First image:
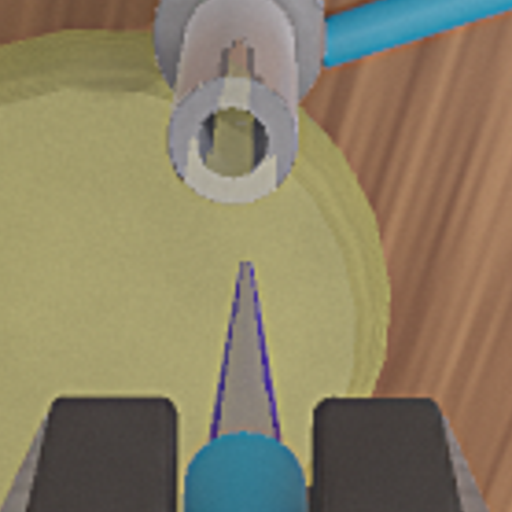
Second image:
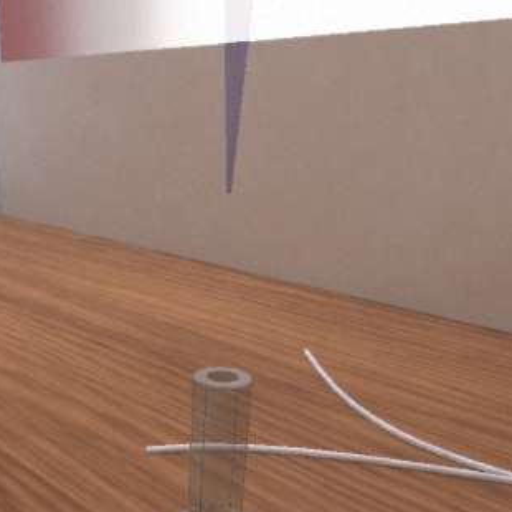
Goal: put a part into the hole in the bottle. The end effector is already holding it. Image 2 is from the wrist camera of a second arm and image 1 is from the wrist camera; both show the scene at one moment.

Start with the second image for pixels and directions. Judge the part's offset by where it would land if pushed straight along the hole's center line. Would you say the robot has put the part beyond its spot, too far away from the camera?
Yes
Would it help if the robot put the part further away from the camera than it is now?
No
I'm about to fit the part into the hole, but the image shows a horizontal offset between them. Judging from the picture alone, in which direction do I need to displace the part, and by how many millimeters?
Right, 1.2 mm.
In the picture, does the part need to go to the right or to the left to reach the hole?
It needs to go to the right.
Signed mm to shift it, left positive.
-1.2 mm
